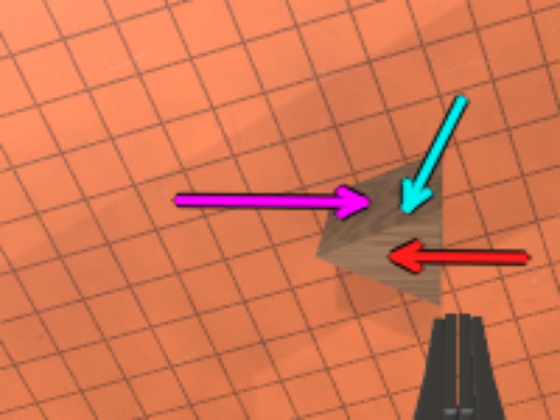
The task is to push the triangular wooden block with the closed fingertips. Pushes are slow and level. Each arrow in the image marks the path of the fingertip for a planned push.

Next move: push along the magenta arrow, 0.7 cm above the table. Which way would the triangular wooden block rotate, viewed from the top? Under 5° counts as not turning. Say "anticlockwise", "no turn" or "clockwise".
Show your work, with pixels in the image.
The push goes from [178, 200] to [363, 202].
In the image, it goes mostly right.
The center of mass is at [403, 223]. Projected to the push's height, it's at [405, 202].
The push's line passes through the center of mass.
Pushing right, through the center of mass, slides it with almost no turn.
Answer: no turn
